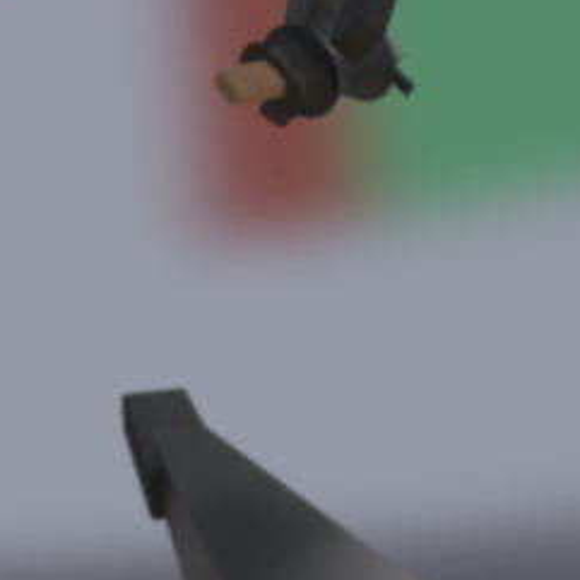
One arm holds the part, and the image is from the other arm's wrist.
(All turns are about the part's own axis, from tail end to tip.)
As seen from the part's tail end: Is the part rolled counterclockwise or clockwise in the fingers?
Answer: clockwise
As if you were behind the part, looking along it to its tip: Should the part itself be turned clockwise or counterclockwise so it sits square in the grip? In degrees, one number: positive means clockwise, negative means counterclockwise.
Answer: -12.3
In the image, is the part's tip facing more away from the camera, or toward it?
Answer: toward
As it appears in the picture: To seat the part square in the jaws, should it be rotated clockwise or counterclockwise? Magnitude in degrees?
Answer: clockwise, 12.3°
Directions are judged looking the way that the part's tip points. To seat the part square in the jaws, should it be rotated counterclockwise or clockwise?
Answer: counterclockwise
